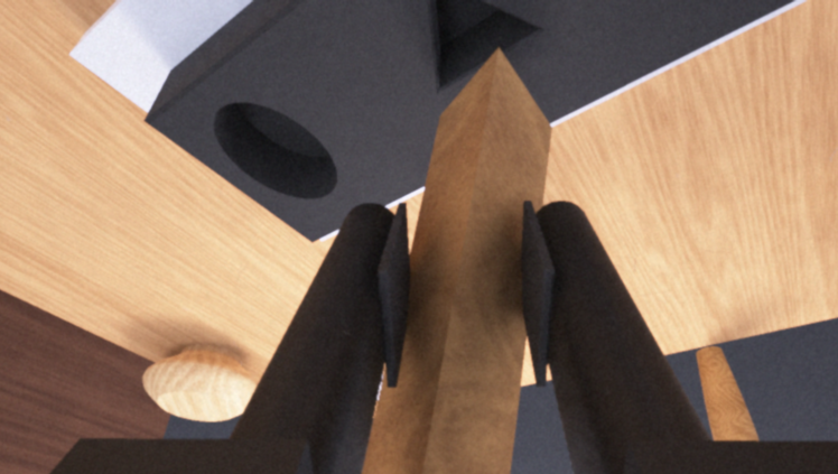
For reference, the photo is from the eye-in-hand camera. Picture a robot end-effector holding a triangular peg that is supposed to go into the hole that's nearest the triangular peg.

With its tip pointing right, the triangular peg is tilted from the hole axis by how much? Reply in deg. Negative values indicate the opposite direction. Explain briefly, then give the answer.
Tip at (497, 96)
50 mm back along its center line: (465, 278)
If it were straight, that would be at (508, 252)
The difference has a component of 44.8 px left
At about 4.85 px/mm, that's 44.8 / 4.85 = 9.2 mm
Its back end leans asin(9.2 / 50) = 11° that way, so its tip points right
Answer: 11

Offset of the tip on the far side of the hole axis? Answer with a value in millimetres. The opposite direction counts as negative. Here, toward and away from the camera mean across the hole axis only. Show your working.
Tip at (497, 96), hole at (468, 35)
Gap along the axis ≈ 10.1 mm
Pushed straight in, it lands at (495, 72)
Its miss has a component of 39.6 px to the far side
Scale that way ≈ 3.57 px/mm
Offset = 39.6 / 3.57 = 11.1 mm
Answer: 11.1

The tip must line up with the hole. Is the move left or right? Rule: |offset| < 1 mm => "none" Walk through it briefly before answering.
Tip at (497, 96), hole at (468, 35)
Gap along the axis ≈ 10.1 mm
Pushed straight in, it lands at (495, 72)
Its miss has a component of 24.8 px right
Scale that way ≈ 3.94 px/mm
Offset = 24.8 / 3.94 = 6.3 mm
Answer: Left

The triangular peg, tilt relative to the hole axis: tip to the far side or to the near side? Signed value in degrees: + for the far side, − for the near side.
-13

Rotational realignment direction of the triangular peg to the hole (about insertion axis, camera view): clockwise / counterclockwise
counterclockwise

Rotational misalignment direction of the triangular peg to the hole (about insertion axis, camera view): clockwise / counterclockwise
clockwise
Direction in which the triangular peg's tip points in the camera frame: [0.17, -0.91, 0.38]
